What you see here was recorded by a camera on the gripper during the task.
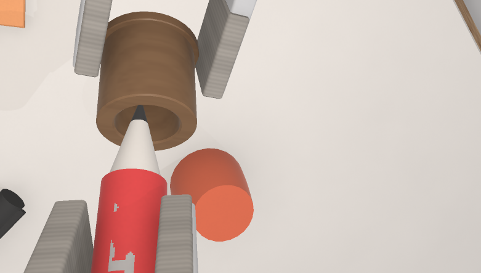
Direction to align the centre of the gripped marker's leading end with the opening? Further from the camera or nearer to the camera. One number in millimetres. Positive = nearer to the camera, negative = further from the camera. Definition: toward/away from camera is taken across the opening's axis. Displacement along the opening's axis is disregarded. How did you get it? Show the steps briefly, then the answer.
Leading end at [140, 106], opening at [147, 125]
Gap along the axis ≈ 6.2 mm
Pushed straight in, it lands at [140, 86]
Its miss has a component of 38.7 px nearer to the camera
Scale that way ≈ 2.3 px/mm
Offset = 38.7 / 2.3 = 16.8 mm
So: -16.8

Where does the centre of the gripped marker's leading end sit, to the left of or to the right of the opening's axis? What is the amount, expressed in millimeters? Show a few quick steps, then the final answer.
Leading end at [140, 106], opening at [147, 125]
Gap along the axis ≈ 6.2 mm
Pushed straight in, it lands at [140, 86]
Its miss has a component of 7.4 px to the left
Scale that way ≈ 3.9 px/mm
Offset = 7.4 / 3.9 = 1.9 mm
So: 1.9 mm left

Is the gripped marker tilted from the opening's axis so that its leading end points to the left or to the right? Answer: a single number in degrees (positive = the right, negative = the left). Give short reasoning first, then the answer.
Leading end at [140, 106]
30 mm back along its center line: [131, 220]
If it were straight, that would be at [137, 219]
The difference has a component of 5.2 px to the left
At about 4.87 px/mm, that's 5.2 / 4.87 = 1.1 mm
Its rear end leans asin(1.1 / 30) = 2° that way, so its leading end points to the right
So: 2

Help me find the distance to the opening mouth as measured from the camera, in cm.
14.5 cm
